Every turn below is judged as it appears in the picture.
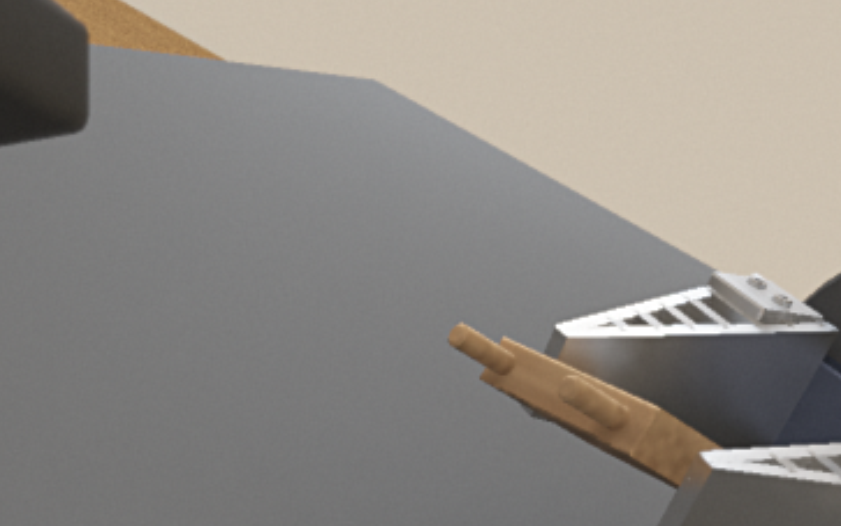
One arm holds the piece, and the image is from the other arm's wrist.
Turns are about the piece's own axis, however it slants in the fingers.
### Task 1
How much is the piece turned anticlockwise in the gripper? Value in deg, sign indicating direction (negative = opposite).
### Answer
13
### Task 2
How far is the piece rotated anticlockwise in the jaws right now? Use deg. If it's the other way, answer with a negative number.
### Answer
13
